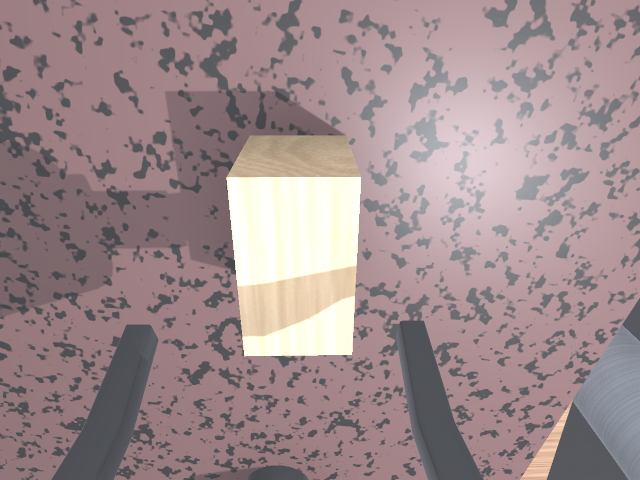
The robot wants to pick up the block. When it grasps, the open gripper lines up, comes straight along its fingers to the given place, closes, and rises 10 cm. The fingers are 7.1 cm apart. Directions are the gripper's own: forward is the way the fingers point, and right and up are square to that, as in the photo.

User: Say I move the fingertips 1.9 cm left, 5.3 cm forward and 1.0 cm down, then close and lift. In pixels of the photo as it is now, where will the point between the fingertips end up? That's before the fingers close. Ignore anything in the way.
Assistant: (236, 227)

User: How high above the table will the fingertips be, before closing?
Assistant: 2.2 cm

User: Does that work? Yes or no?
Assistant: No
